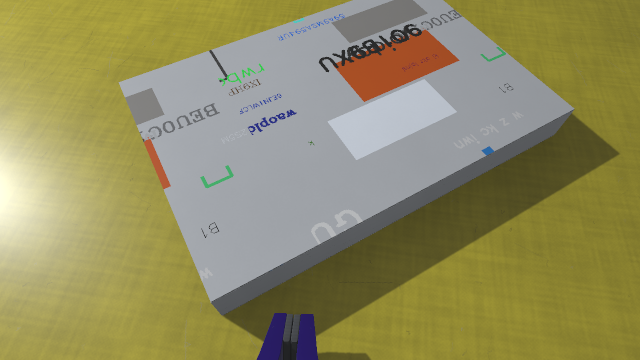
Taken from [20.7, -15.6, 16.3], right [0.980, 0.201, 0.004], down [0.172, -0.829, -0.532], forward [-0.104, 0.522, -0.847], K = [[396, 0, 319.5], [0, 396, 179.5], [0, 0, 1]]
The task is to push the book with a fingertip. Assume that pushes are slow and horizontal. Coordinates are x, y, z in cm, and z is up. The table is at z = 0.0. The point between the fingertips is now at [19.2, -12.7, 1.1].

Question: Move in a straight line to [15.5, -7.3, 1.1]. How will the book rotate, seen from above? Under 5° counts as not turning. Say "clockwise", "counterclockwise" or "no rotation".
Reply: clockwise
